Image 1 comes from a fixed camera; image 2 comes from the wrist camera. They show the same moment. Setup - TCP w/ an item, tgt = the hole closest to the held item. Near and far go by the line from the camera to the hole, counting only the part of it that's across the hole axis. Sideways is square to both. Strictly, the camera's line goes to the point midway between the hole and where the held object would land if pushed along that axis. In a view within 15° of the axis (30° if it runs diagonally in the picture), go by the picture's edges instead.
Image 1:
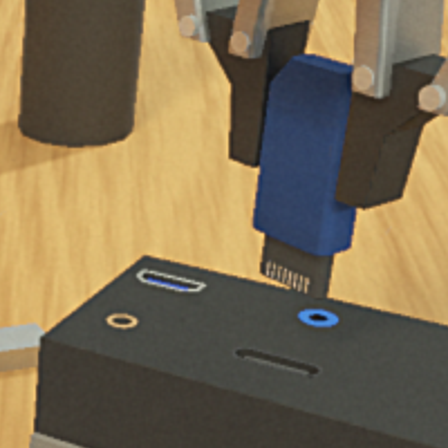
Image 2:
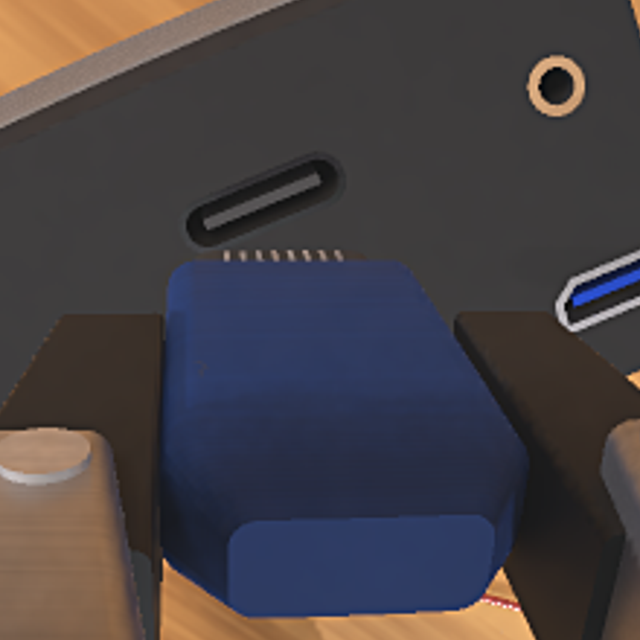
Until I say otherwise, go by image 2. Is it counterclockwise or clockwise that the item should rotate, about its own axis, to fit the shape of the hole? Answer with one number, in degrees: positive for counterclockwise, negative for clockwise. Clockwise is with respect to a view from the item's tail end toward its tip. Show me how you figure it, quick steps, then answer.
Across its tip, its midline runs from (190, 271) to (369, 270)
Matched to the hole, that would run from (197, 304) to (364, 237)
So it's rolled about 23° clockwise
=> 23

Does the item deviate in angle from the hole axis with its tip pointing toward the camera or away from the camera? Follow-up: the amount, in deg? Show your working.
If it were straight, the item would be seen about 19° from end-on
It's seen about 19° from end-on
Its tail end leans 19 - 19 = 0°
=> 0°

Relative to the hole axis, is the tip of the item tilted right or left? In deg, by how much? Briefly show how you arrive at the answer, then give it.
Tip at (280, 271)
30 mm back along its center line: (318, 406)
If it were straight, that would be at (318, 406)
The difference has a component of 0.0 px left
At about 14.57 px/mm, that's 0.0 / 14.57 = 0.0 mm
Its tail end leans asin(0.0 / 30) = 0° that way
=> 0°

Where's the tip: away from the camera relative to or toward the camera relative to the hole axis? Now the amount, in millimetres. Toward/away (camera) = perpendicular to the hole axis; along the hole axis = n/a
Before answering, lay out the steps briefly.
Image 2: tip at (280, 271), hole at (262, 203)
Image 1: tip at (292, 284), hole at (276, 361)
Let g be the gap along the axis, d the offset away from image 2's camera, and s the offset to the right in image 2
s ≈ -0.1 mm
In image 2 it looks 6.7 mm out along the axis: 0.25 g + 0.97 d = 6.7
In image 1 it looks 17.2 mm out along the axis: 0.89 g + 0.42 d + 0.18 s = 17.2
Solving: g = 18.3 mm, d = 2.2 mm
=> away, 2.2 mm
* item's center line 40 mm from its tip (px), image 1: (319, 107)
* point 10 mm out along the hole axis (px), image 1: (282, 321)
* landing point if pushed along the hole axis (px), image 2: (266, 221)
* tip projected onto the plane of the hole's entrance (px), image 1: (281, 358)

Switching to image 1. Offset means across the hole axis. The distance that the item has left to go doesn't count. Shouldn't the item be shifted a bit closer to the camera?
Yes

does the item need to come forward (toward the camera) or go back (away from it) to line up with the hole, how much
forward, 1.9 mm
